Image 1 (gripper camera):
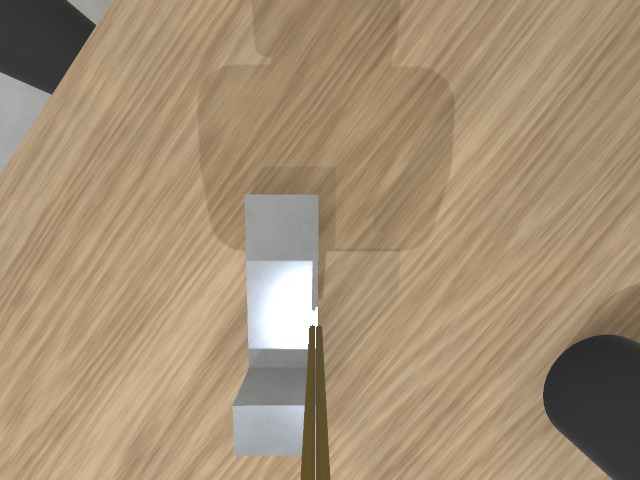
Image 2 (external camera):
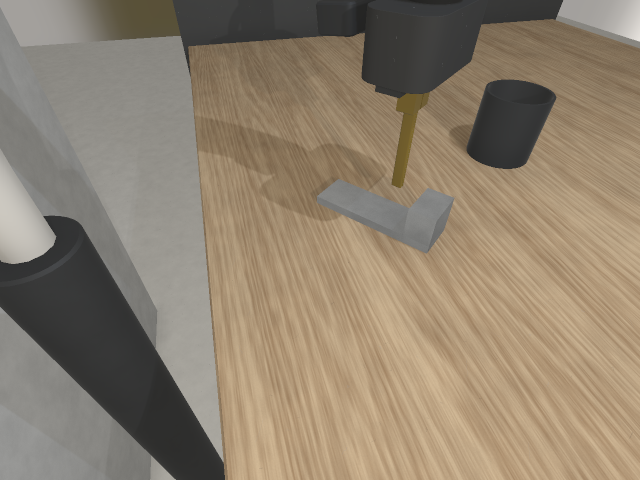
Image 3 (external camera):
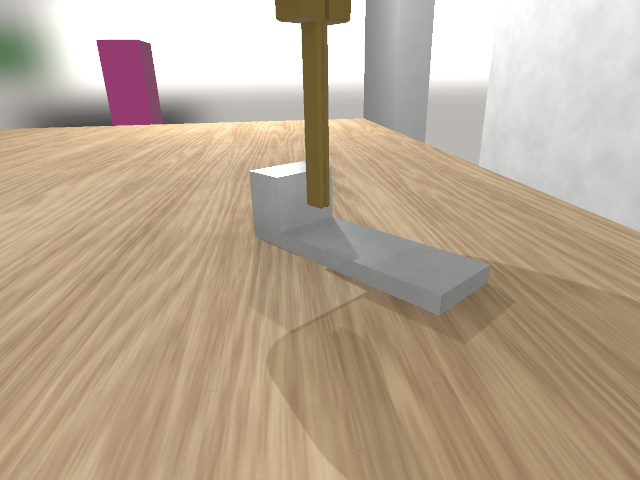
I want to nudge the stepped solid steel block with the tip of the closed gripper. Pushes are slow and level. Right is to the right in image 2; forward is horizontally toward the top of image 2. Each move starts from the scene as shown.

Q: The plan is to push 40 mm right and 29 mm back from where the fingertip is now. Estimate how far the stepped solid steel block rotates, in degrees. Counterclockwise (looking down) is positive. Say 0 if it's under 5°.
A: -15

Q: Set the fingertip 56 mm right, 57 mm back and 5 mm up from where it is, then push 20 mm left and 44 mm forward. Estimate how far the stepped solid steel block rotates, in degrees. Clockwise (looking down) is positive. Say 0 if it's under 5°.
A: -22

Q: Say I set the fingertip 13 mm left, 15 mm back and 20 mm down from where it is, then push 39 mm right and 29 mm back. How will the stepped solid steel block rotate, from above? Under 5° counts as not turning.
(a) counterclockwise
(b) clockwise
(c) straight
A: c

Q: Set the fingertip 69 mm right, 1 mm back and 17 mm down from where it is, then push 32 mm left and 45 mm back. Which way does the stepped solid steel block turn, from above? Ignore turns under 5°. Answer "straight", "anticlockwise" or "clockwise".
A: clockwise

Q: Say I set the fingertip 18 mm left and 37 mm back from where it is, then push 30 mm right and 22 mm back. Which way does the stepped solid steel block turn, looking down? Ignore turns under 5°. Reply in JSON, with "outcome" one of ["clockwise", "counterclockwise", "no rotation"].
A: {"outcome": "counterclockwise"}

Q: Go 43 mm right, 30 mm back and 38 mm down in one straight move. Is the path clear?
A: No.

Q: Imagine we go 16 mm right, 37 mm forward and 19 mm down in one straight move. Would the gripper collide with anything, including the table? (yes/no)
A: no
